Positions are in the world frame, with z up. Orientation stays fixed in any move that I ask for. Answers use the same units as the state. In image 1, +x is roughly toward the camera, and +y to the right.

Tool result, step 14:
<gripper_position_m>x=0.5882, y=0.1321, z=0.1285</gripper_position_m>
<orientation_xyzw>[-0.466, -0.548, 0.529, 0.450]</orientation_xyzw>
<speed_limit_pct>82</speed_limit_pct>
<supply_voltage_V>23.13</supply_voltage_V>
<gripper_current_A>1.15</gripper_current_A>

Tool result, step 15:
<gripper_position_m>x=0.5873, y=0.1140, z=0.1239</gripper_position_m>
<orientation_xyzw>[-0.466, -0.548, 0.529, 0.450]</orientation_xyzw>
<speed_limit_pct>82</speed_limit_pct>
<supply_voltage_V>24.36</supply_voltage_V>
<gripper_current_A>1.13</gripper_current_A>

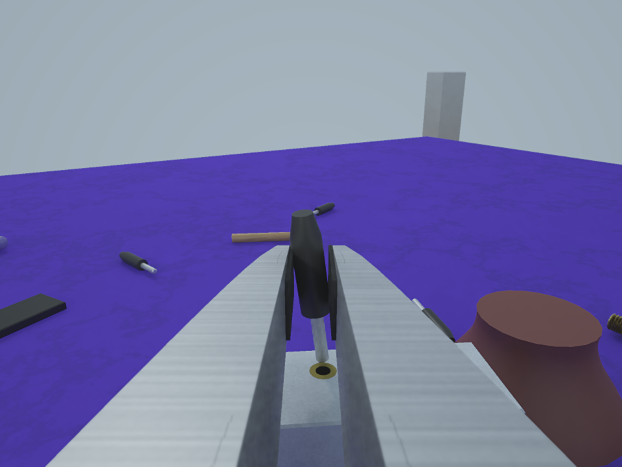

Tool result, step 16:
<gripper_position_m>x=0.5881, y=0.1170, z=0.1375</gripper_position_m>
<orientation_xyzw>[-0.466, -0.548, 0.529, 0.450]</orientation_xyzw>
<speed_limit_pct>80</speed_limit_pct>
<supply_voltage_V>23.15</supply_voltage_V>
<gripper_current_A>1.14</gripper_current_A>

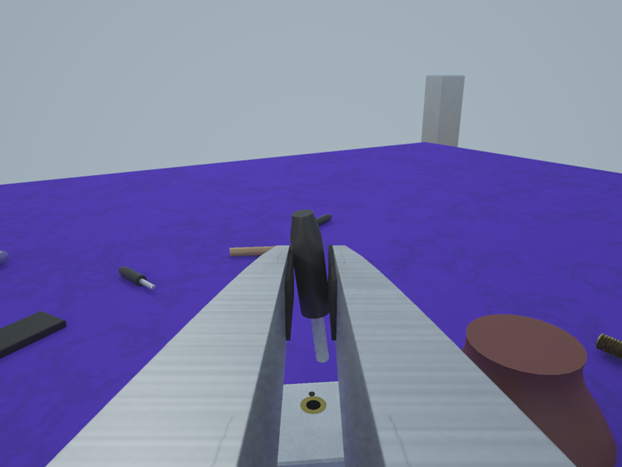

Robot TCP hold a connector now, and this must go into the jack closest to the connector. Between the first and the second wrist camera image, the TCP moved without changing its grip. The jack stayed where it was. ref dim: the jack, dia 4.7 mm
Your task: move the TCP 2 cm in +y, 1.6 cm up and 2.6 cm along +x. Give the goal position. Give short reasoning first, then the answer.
Now at x=0.5881, y=0.1170, z=0.1375
Move by x=0.0260, y=0.0200, z=0.0160
x: 0.5881 + 0.0260 = 0.6141
y: 0.1170 + 0.0200 = 0.1370
z: 0.1375 + 0.0160 = 0.1535
So: x=0.6141, y=0.1370, z=0.1535

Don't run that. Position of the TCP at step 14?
x=0.5882, y=0.1321, z=0.1285
